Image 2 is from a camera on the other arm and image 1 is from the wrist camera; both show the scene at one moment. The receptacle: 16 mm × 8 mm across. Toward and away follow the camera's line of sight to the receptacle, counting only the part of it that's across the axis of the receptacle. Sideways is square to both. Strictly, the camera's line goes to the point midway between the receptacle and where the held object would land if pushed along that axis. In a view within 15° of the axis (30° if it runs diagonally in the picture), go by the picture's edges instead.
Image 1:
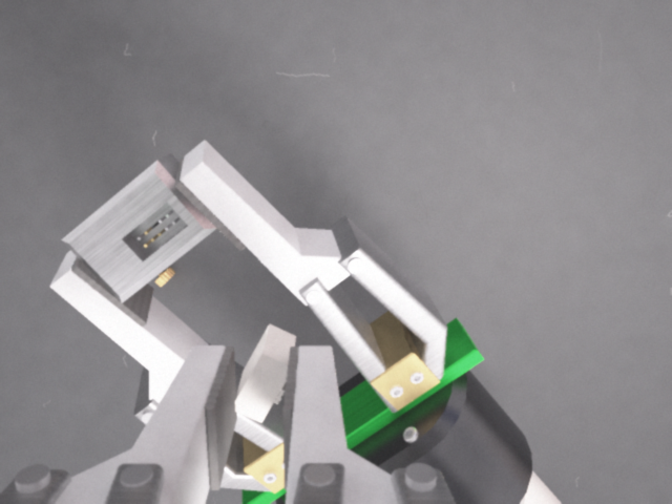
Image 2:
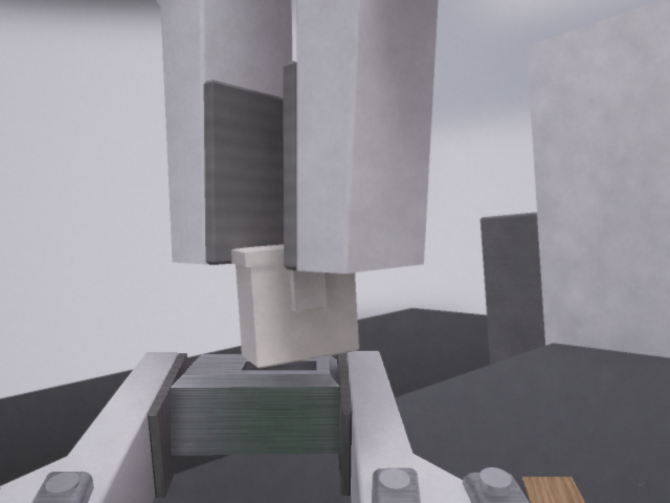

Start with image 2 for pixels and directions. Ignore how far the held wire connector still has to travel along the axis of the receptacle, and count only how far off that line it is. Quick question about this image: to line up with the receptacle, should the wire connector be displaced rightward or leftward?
It should be displaced leftward.
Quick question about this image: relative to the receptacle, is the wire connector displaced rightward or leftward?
It's displaced rightward.
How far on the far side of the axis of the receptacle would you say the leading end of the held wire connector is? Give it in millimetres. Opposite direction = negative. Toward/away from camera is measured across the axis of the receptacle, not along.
-41
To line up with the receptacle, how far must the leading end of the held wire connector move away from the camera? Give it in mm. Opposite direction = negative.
41
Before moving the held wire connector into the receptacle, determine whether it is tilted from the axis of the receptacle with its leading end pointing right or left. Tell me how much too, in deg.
Right, 3°
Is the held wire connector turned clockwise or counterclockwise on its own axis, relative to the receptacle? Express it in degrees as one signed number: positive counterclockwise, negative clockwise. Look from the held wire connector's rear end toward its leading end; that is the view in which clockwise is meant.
24
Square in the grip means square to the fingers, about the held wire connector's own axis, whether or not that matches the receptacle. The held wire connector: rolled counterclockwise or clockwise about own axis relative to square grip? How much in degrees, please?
Clockwise, 27°
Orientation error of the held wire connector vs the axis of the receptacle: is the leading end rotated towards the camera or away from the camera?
Away
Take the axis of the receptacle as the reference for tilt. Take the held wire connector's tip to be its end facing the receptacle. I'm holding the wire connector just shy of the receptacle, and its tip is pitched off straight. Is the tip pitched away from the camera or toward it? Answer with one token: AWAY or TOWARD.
AWAY
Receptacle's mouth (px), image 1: [154, 232]
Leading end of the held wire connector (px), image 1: [269, 353]
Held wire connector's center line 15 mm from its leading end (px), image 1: [262, 386]
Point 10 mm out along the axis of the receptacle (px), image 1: [143, 243]
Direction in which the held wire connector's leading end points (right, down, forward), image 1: [0.00, -0.35, 0.94]
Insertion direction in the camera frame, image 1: [-0.02, -0.29, 0.96]
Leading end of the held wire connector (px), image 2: [300, 354]
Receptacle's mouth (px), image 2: [280, 365]
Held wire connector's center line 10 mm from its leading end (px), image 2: [296, 286]
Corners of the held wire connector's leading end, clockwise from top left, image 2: [241, 357], [337, 340], [359, 351], [257, 369]
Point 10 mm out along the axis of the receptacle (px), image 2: [280, 320]
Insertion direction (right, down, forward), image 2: [0.00, 1.00, 0.05]
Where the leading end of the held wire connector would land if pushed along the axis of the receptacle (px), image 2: [300, 434]
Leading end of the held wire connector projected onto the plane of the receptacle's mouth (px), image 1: [273, 332]
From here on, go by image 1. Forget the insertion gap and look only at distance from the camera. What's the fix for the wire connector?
Move it toward the camera.
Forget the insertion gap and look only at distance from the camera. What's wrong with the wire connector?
Too far from the camera.
